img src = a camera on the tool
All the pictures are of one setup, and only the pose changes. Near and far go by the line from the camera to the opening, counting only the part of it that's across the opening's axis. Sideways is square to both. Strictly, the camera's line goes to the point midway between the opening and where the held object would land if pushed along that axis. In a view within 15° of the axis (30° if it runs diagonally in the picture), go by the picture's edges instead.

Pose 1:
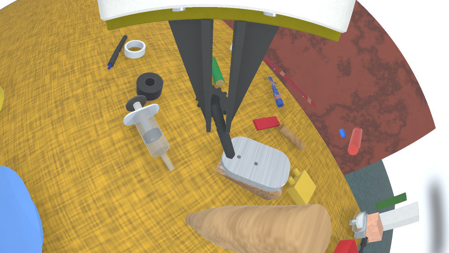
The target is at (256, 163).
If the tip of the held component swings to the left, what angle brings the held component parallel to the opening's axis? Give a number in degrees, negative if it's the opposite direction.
14
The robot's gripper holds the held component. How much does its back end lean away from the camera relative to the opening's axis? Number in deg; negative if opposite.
-9

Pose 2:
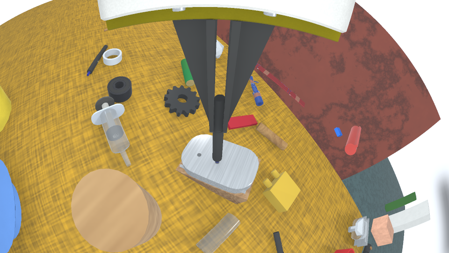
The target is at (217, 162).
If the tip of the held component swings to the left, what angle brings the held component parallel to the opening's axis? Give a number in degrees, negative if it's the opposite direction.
0
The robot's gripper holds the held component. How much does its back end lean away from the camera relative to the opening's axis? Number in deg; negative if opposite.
0

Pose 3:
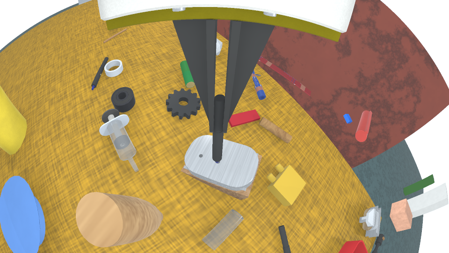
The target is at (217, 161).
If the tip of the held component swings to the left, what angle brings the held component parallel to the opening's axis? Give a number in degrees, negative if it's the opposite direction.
-8
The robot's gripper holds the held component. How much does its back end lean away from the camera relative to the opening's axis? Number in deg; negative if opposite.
1

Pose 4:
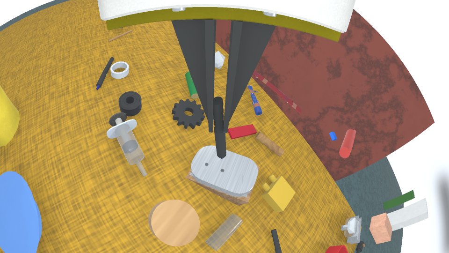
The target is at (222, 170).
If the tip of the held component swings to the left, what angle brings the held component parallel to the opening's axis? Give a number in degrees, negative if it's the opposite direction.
4
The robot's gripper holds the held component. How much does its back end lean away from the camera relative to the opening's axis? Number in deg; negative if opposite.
-6

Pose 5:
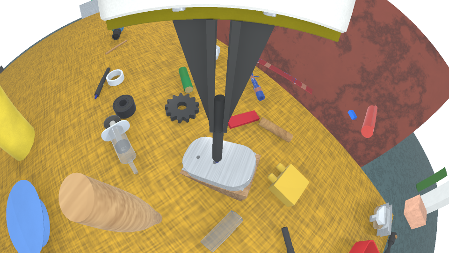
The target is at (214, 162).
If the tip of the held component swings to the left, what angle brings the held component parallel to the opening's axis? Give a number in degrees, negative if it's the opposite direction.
-11

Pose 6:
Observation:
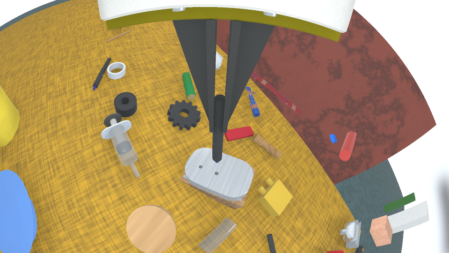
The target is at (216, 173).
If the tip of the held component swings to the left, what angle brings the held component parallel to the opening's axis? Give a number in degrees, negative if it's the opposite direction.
0
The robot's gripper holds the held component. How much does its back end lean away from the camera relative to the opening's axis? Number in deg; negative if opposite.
0

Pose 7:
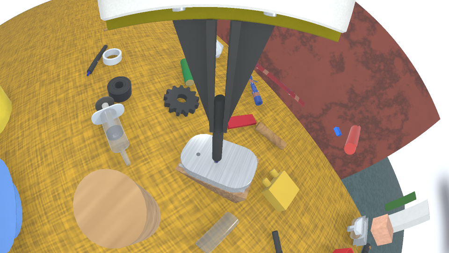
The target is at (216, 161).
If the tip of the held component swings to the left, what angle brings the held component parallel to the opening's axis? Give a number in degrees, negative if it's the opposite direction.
0
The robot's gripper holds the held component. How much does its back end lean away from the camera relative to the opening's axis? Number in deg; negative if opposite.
0

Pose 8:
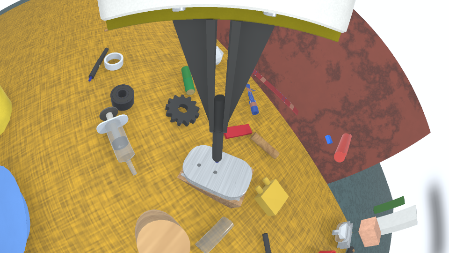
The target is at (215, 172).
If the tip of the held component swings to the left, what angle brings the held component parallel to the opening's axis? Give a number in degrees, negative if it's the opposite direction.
4
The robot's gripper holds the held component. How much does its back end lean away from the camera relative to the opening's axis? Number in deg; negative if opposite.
2
